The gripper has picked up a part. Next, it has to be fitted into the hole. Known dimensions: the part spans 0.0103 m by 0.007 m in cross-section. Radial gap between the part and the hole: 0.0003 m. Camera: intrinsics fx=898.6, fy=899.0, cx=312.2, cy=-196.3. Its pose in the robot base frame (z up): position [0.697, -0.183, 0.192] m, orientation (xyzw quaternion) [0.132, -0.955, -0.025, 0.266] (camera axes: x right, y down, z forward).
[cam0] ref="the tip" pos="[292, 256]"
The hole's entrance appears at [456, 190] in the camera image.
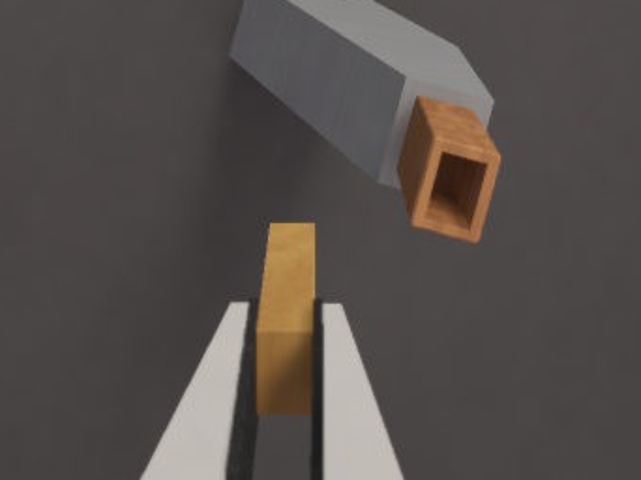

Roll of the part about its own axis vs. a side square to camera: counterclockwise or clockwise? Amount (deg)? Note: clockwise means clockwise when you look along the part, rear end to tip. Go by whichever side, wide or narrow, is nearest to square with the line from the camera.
4 deg counterclockwise
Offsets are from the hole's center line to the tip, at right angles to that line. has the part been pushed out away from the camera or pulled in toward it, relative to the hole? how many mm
pushed out away from the camera, 4.6 mm
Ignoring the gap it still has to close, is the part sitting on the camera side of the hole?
No
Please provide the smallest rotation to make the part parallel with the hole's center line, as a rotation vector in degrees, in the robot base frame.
[2, -1, -1]
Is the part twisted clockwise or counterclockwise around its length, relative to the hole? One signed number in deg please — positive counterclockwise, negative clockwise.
16
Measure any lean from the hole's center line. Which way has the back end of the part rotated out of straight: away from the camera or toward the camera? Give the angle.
Away from the camera, 2°
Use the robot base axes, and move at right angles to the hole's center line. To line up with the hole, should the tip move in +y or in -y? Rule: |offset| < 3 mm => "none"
-y
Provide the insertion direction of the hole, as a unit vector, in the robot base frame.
[-0.51, 0.00, -0.86]
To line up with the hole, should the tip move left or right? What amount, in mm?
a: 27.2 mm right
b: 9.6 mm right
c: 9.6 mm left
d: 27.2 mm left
a
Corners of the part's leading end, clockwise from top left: [270, 223], [314, 223], [315, 289], [270, 289]
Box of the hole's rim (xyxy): [424, 151, 487, 230]
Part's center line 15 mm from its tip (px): [288, 311]
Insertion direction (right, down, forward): [-0.01, 0.02, 1.00]
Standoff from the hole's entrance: 2.3 mm
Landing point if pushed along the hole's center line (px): [292, 249]
